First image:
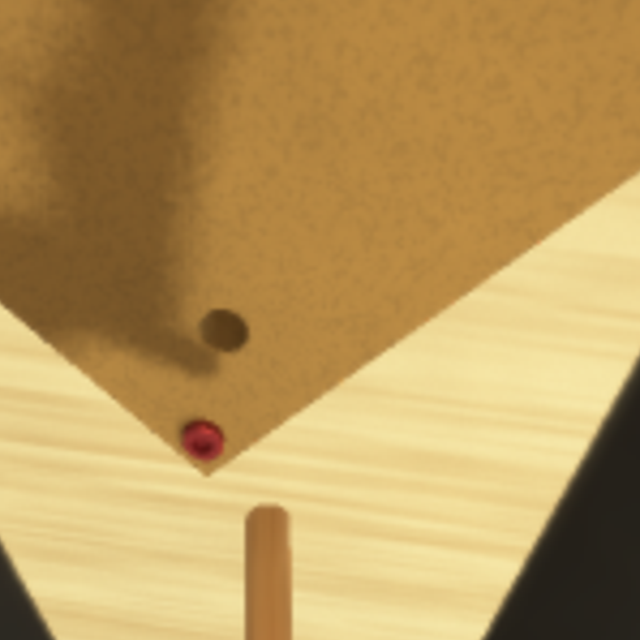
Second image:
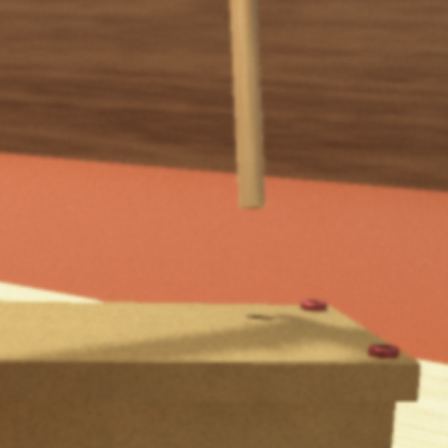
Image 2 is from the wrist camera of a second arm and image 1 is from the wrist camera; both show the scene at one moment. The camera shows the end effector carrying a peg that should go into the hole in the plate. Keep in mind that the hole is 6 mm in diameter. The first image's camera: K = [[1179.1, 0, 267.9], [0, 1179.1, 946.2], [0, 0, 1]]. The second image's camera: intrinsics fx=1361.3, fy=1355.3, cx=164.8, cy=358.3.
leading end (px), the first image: [268, 517]
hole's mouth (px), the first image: [223, 332]
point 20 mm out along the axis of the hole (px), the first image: [198, 450]
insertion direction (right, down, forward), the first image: [0.13, -0.91, 0.40]
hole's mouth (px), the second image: [261, 316]
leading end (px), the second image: [252, 208]
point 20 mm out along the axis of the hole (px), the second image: [267, 222]
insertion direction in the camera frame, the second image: [-0.05, 0.98, 0.21]
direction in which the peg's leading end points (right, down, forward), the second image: [0.05, 0.99, 0.13]
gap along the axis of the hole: 22 mm
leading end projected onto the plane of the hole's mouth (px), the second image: [246, 306]
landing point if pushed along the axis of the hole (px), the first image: [289, 391]

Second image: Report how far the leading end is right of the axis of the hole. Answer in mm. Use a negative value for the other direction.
-3

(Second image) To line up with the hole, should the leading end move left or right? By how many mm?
3 mm right

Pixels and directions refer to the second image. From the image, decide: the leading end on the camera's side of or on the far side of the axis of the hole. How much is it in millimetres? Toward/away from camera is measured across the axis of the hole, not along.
11 mm to the far side

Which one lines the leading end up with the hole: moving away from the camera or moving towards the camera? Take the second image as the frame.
towards

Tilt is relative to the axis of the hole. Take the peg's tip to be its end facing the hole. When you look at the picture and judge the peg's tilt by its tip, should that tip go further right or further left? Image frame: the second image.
The tip should go further left.

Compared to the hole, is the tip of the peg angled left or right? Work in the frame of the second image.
Right.

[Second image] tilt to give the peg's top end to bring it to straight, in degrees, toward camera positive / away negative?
+4.5°

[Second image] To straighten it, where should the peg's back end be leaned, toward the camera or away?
It should be leaned toward the camera.
